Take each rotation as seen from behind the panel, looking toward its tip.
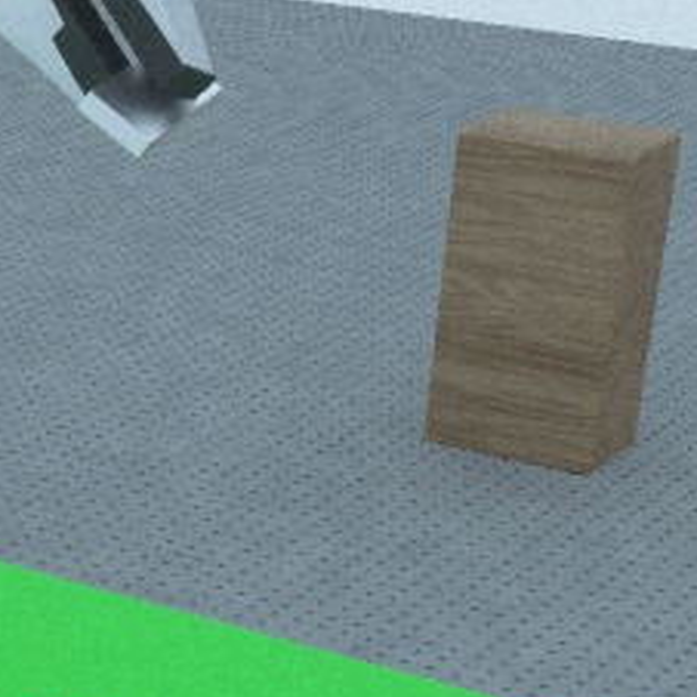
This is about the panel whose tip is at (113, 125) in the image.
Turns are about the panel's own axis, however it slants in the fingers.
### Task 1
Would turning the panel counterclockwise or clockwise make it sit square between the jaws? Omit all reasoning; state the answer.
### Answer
Counterclockwise

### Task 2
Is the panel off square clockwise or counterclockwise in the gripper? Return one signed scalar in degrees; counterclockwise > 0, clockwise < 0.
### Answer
-12
